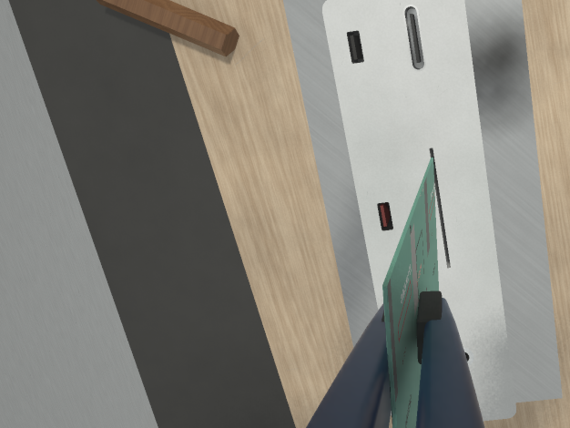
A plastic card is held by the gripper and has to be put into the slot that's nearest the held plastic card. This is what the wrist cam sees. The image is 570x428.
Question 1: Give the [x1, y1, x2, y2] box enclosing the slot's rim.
[429, 149, 450, 266]
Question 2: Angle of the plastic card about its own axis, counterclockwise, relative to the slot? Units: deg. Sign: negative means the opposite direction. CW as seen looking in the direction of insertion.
-6
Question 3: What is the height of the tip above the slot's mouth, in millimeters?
21.3
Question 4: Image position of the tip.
(435, 226)
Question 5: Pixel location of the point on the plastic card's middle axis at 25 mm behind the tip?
(428, 258)
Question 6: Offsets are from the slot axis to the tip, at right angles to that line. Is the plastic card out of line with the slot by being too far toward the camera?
Yes
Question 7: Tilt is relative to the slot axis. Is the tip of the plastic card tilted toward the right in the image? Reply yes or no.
yes
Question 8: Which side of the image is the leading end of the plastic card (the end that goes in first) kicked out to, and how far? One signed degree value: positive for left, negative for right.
-3°
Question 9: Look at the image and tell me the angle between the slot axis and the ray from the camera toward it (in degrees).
21
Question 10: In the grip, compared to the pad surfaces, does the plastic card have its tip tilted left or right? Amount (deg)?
5° right
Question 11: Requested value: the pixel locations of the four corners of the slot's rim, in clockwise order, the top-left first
(429, 150), (433, 149), (450, 266), (447, 266)
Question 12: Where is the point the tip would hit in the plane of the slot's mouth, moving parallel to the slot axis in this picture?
(436, 206)
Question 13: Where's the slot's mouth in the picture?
(440, 209)
